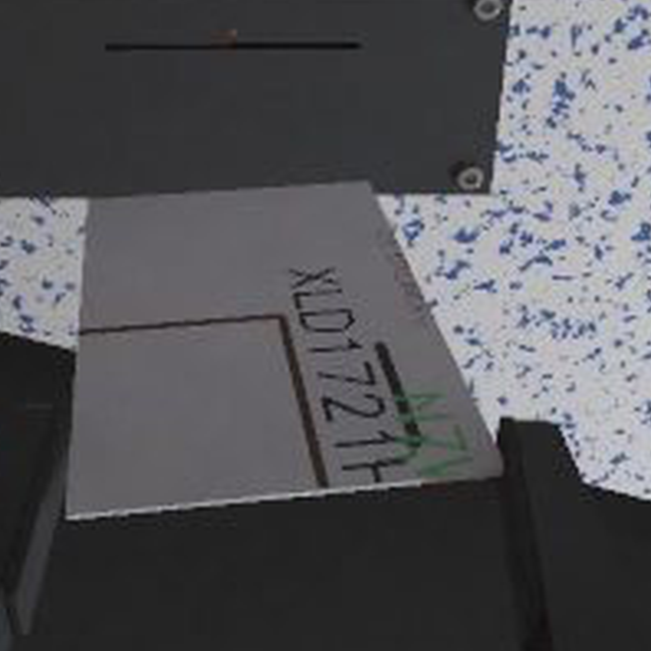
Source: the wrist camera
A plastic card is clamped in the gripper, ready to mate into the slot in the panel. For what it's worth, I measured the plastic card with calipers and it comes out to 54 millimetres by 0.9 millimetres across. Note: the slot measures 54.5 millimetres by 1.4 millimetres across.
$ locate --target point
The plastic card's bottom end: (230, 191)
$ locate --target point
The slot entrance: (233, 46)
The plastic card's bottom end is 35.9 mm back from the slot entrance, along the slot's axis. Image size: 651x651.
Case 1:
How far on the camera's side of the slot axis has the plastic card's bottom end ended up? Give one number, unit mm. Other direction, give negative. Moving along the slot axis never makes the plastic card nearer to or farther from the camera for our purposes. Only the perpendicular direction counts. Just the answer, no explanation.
-14.0
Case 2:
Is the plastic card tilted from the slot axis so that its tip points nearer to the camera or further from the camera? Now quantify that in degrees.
7° further
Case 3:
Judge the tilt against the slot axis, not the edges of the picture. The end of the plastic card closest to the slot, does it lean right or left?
It leans left.
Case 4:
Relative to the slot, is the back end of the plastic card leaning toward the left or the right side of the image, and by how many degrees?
Toward the right side, 6 degrees
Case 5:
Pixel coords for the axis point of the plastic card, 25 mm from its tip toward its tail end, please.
(242, 254)
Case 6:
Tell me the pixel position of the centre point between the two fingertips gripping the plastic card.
(283, 429)
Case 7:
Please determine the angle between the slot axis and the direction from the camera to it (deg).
25
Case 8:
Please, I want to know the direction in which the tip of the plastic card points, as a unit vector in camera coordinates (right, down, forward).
[-0.14, -0.37, 0.92]
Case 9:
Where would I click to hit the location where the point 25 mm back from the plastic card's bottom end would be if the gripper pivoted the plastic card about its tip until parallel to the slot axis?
(227, 269)
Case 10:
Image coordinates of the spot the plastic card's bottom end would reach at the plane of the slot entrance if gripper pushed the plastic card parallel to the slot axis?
(233, 104)
